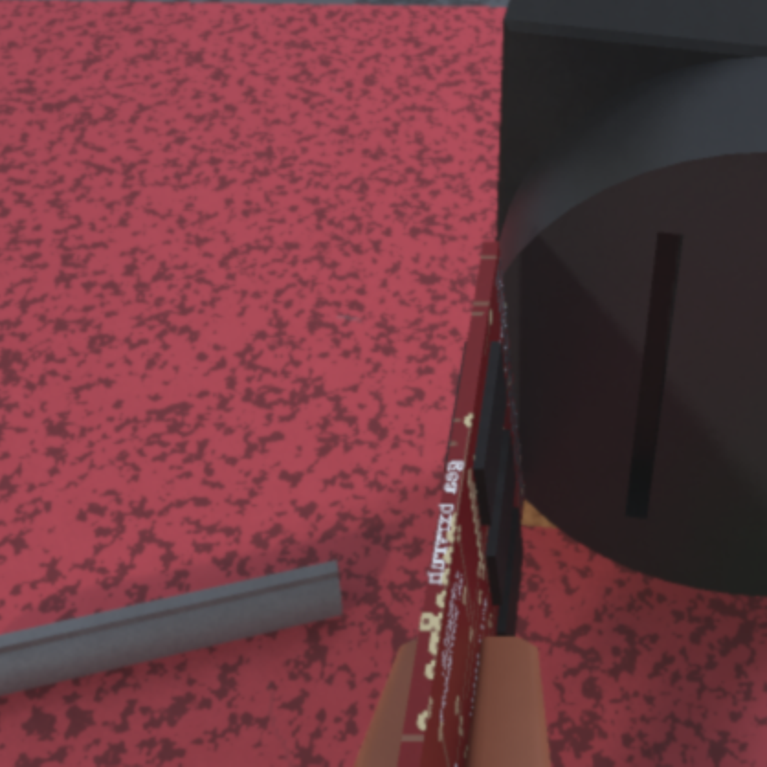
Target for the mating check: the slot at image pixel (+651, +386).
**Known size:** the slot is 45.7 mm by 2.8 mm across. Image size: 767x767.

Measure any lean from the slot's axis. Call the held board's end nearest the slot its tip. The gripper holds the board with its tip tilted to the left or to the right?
The tip is tilted to the left.
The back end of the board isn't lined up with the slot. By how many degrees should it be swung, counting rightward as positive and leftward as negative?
-3.3°
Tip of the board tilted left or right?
Left
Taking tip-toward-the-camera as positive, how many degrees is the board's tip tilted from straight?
6.5 degrees
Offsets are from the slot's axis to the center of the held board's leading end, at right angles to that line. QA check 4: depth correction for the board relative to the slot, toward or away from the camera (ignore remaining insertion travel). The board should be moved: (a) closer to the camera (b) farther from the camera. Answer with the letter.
b
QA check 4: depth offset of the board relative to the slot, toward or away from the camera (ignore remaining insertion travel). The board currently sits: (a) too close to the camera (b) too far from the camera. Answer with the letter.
a
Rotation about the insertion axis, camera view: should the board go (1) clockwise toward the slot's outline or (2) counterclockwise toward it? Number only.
1
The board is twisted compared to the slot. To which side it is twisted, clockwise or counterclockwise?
Counterclockwise
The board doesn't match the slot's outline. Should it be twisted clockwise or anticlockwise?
clockwise
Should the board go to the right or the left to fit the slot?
It should go to the right.
